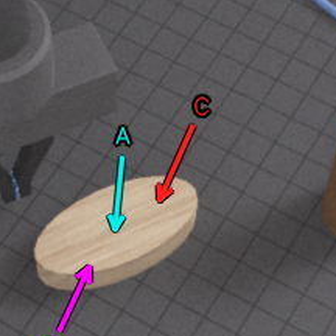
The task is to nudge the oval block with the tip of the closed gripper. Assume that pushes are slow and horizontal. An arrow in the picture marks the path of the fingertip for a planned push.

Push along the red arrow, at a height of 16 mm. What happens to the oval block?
It slides, and turns clockwise by about 10° (seen from above).
